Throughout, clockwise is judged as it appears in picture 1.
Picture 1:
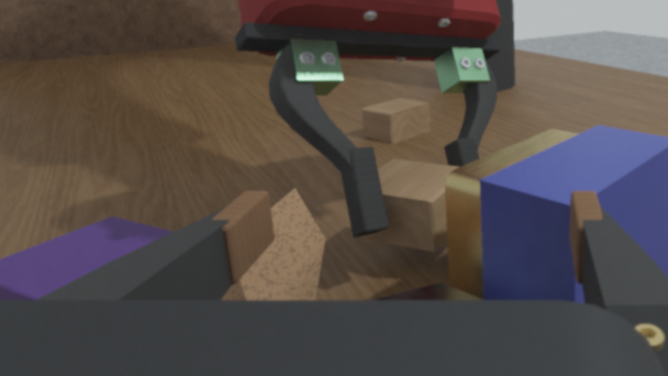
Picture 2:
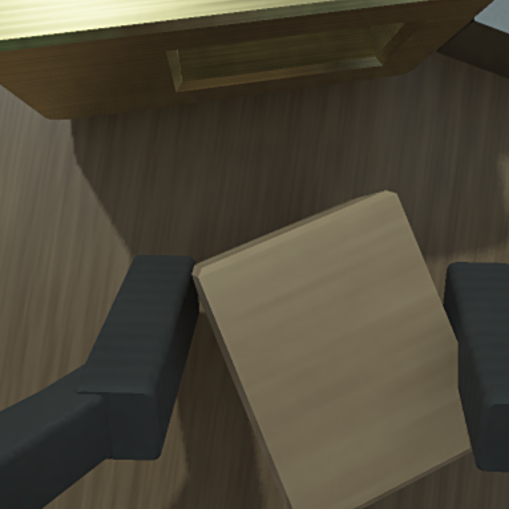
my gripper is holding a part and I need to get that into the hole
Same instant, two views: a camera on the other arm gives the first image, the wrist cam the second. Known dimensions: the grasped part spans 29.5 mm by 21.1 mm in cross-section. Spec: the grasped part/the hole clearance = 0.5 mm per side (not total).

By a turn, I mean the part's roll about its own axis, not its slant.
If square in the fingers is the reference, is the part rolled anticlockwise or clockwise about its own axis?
Anticlockwise

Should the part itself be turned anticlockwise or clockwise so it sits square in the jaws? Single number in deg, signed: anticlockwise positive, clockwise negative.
-15
